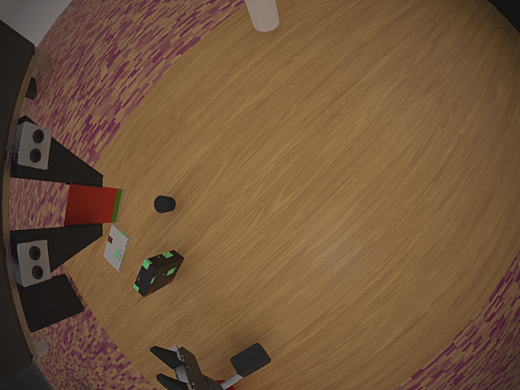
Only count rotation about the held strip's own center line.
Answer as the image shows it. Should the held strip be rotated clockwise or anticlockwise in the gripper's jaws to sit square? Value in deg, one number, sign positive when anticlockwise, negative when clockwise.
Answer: 14
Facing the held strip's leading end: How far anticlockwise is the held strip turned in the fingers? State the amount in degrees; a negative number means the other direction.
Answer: 14
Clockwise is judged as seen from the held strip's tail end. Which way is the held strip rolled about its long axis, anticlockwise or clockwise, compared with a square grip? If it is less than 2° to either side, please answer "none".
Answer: clockwise
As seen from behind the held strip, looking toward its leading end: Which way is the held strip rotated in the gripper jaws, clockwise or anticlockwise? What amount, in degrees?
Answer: clockwise, 14°
